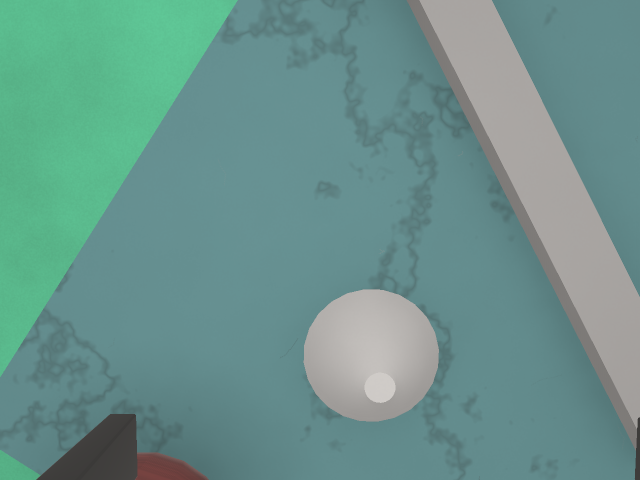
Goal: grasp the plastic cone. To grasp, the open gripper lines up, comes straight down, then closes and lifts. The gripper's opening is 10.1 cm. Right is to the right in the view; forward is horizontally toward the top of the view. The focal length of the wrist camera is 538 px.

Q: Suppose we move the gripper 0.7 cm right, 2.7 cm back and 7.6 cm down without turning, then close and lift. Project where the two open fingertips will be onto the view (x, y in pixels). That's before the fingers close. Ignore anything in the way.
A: (234, 420) and (526, 422)

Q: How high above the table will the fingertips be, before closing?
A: 2.2 cm

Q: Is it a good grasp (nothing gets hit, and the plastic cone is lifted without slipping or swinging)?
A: No

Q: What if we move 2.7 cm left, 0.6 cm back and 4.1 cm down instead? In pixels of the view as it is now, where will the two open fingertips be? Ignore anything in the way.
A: (91, 398) and (452, 400)

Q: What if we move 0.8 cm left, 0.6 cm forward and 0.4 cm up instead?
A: (90, 426) and (609, 429)

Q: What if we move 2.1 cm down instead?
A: (167, 405) and (585, 407)
